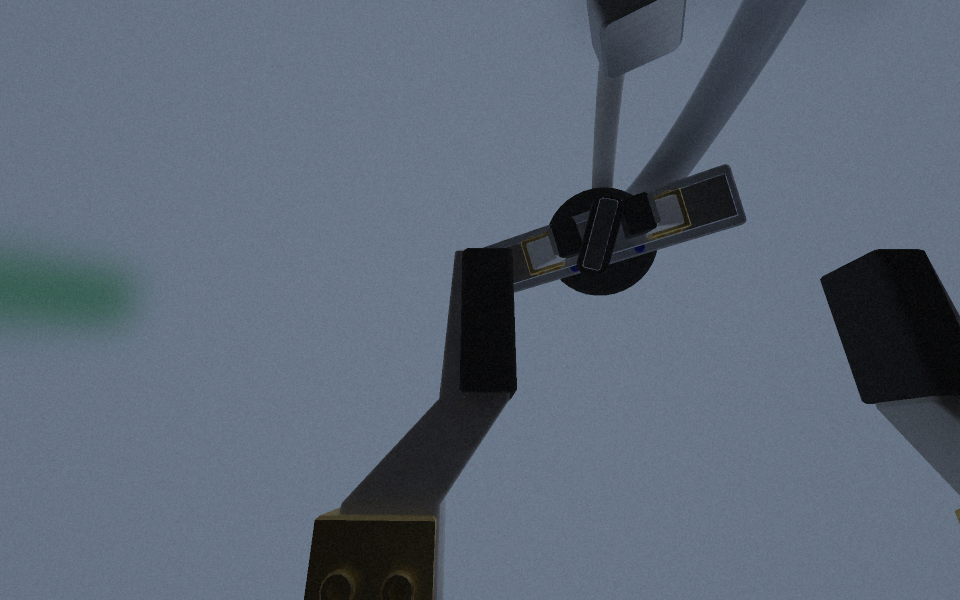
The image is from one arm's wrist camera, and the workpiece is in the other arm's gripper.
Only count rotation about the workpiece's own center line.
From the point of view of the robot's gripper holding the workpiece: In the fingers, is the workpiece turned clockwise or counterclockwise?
counterclockwise
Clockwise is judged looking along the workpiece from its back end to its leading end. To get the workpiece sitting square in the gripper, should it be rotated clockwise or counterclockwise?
clockwise
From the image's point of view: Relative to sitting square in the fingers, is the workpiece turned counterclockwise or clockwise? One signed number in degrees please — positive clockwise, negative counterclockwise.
31
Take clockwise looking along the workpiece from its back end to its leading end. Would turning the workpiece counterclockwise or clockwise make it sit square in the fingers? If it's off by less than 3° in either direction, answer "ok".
clockwise
